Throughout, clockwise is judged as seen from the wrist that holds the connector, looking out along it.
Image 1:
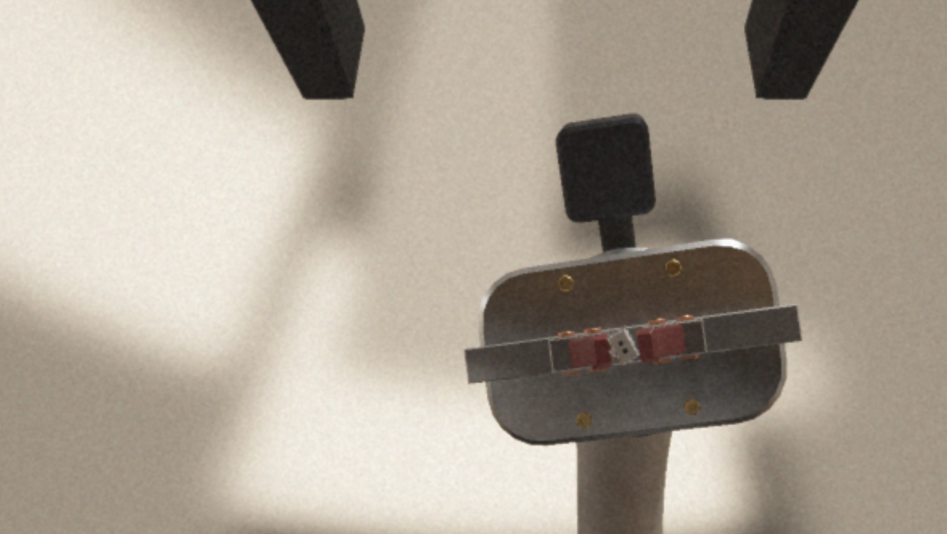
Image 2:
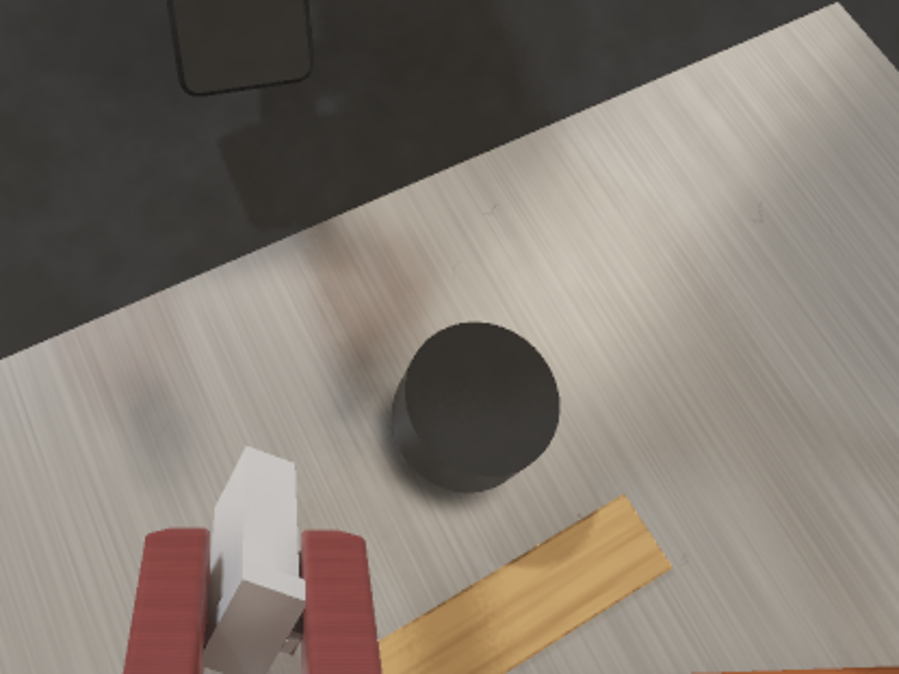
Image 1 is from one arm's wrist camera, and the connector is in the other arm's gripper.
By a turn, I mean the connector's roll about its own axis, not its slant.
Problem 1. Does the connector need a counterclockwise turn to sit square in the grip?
Yes
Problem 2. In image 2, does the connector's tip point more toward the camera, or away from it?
Away
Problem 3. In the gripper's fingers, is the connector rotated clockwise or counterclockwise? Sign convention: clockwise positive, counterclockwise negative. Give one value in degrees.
+22
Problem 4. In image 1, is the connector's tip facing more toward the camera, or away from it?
Toward
